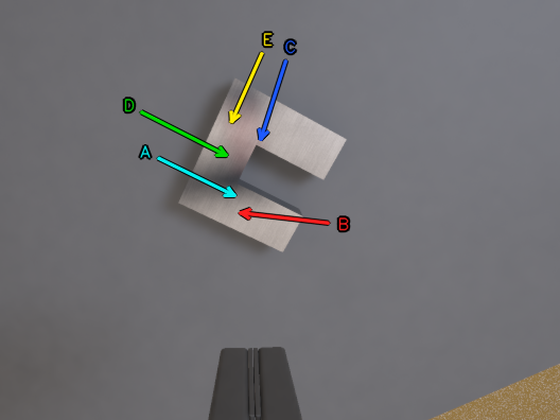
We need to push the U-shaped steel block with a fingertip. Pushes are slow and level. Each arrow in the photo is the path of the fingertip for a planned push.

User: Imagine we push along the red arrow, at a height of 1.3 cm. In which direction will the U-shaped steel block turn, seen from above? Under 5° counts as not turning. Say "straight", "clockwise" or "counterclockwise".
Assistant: clockwise
